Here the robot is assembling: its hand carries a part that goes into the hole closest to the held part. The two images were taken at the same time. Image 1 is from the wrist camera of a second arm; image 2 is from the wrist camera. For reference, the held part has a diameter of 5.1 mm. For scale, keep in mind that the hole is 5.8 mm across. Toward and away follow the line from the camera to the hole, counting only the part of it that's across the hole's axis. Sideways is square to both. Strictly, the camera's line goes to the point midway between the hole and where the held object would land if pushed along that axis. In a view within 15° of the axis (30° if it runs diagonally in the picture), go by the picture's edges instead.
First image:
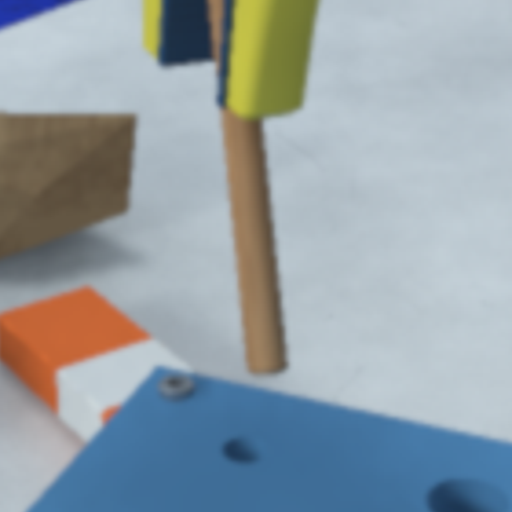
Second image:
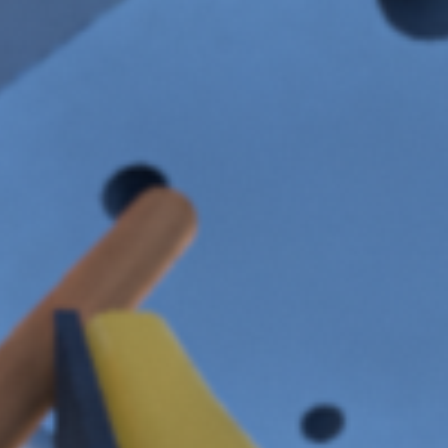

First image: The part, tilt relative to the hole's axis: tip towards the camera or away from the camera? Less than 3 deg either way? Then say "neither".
Towards

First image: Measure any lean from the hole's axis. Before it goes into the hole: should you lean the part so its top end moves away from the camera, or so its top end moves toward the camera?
toward

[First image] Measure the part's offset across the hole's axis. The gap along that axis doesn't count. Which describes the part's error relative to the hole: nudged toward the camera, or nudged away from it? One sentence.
It's nudged away from the camera.

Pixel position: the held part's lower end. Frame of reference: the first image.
[268, 373]

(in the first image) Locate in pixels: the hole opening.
[245, 449]

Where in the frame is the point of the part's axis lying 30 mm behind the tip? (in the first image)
[242, 129]

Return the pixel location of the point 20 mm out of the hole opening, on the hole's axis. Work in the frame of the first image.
[241, 306]

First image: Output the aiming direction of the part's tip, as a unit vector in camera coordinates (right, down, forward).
[0.10, 0.99, -0.08]

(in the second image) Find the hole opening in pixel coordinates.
[136, 196]

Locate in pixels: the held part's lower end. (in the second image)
[167, 217]

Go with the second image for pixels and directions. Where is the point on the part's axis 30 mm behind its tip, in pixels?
[44, 355]

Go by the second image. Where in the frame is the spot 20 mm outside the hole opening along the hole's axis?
[174, 313]

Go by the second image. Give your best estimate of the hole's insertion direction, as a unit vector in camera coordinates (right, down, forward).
[-0.02, -0.52, 0.86]

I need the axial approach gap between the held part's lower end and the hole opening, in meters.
0.0103 m

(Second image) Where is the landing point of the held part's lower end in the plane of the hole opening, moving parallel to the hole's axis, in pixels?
[147, 161]

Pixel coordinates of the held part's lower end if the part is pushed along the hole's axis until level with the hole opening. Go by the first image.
[269, 446]
